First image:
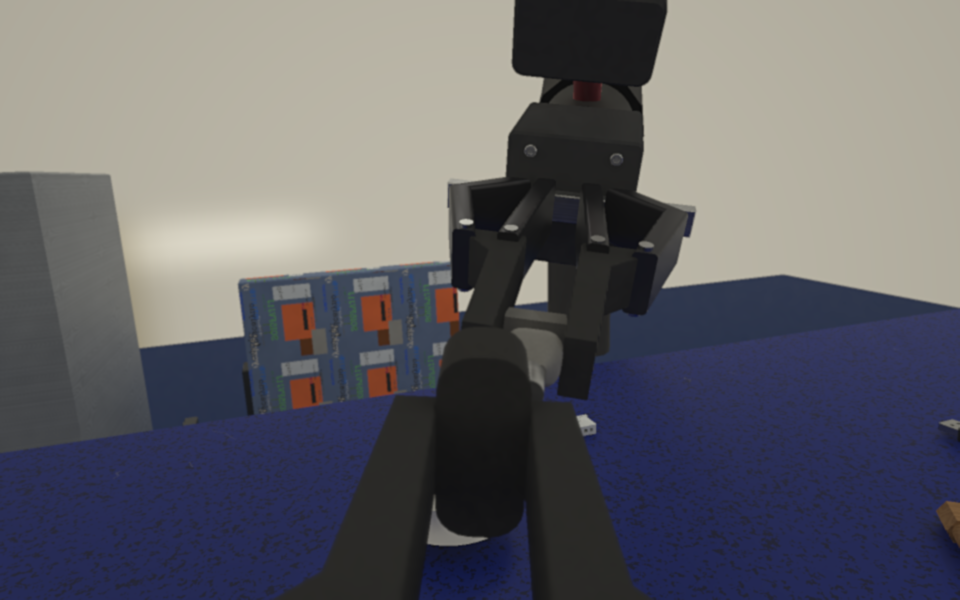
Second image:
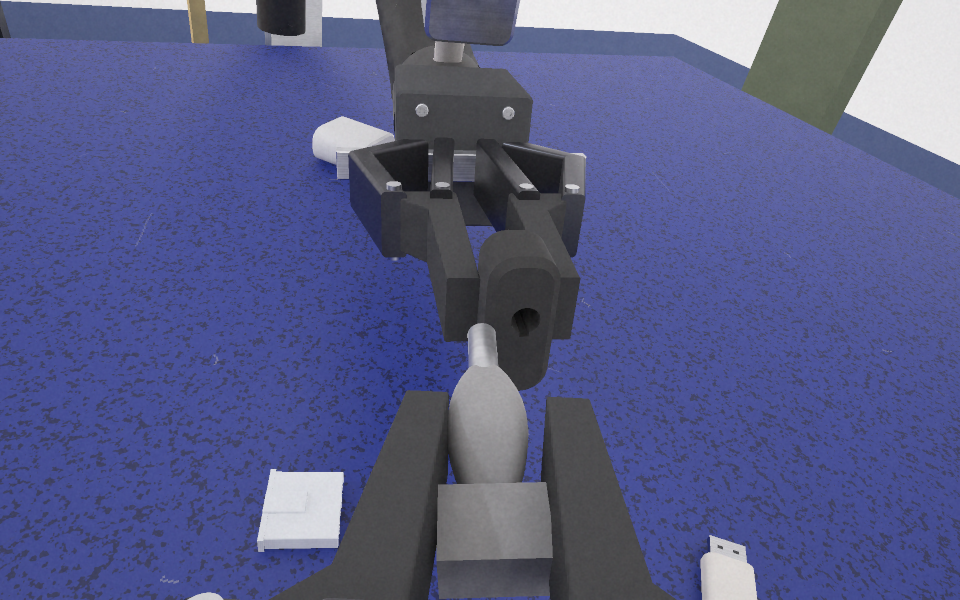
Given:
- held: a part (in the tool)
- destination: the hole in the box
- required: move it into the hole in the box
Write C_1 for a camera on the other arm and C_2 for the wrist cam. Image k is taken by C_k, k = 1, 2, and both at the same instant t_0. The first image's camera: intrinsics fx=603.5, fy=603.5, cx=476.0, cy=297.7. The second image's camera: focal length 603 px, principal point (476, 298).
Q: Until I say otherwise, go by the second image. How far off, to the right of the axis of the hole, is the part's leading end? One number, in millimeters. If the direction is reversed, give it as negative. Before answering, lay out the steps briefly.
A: Tip at (481, 333), hole at (525, 320)
Gap along the axis ≈ 3.0 mm
Pushed straight in, it lands at (479, 325)
Its miss has a component of 45.5 px to the left
Scale that way ≈ 4.36 px/mm
Offset = 45.5 / 4.36 = 10.4 mm
So: -10.4

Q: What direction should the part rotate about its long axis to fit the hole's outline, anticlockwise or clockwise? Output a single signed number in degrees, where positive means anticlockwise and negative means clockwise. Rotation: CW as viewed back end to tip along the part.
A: -4

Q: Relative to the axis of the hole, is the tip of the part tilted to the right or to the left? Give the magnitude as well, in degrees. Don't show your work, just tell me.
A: 8 degrees right

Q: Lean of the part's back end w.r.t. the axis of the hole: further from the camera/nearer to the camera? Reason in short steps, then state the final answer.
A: Tip at (481, 333)
50 mm back along its center line: (493, 542)
If it were straight, that would be at (526, 514)
The difference has a component of 20.5 px further from the camera
At about 4.15 px/mm, that's 20.5 / 4.15 = 4.9 mm
Its back end leans asin(4.9 / 50) = 6° that way, so its tip points nearer to the camera
So: further
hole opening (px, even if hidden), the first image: (478, 394)
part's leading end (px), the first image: (529, 394)
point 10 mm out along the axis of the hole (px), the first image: (479, 372)
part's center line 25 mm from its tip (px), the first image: (532, 359)
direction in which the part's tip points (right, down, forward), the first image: [-0.11, 0.19, -0.98]
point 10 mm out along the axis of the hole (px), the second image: (535, 345)
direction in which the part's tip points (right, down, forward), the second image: [-0.03, -0.62, 0.78]
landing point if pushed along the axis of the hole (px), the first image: (530, 401)

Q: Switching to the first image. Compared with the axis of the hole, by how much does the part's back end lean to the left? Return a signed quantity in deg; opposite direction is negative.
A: -5
